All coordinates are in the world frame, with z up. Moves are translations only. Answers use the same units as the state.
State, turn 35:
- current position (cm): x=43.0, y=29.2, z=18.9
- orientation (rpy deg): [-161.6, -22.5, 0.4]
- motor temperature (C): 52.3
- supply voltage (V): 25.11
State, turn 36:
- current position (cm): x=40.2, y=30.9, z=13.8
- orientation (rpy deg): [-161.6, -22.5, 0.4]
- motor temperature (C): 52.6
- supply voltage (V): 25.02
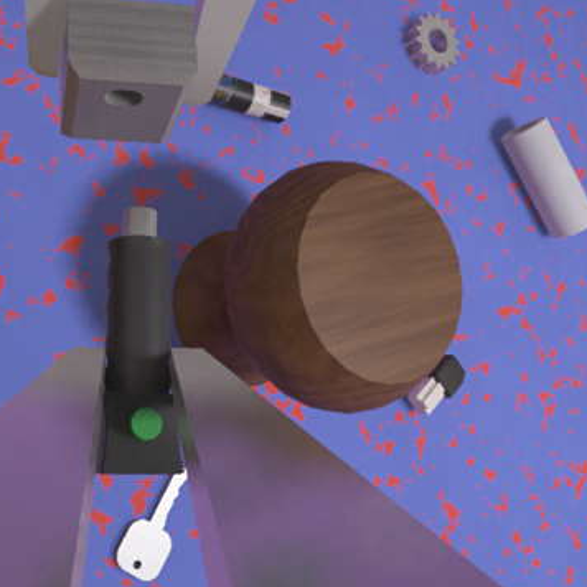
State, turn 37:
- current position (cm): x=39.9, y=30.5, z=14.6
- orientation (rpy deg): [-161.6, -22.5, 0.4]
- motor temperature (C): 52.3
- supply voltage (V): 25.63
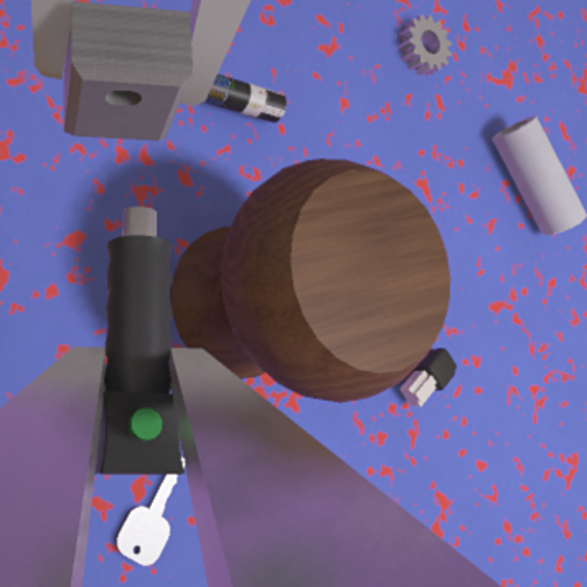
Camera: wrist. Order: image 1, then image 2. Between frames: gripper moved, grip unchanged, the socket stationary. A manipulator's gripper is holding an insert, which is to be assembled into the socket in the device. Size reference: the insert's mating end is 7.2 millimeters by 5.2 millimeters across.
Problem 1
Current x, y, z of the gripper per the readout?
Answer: x=39.9, y=30.5, z=14.6
